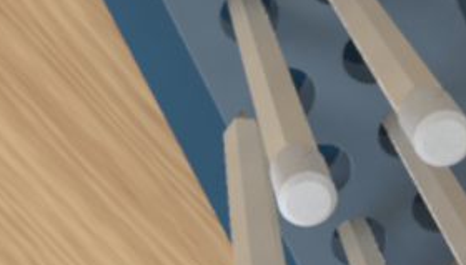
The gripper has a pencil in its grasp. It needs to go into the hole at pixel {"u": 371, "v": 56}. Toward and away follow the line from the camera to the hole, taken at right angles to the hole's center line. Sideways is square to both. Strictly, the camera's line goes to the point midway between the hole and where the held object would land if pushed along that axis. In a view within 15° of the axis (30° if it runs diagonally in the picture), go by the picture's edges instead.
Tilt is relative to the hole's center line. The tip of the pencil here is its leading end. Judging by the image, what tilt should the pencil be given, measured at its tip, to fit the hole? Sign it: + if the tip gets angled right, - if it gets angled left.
-2°
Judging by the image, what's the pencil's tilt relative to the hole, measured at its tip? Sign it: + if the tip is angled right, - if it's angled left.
2°
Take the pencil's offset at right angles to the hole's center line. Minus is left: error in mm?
-31 mm
